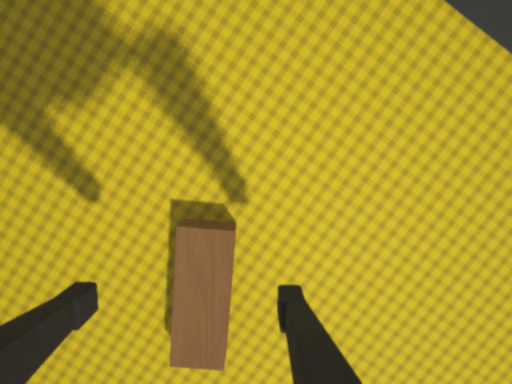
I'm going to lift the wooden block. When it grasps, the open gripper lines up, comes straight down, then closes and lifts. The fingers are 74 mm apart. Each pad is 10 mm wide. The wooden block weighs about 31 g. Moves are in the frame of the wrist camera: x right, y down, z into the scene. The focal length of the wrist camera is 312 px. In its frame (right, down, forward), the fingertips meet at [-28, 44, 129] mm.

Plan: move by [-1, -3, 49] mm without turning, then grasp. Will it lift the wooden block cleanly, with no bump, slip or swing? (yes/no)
yes
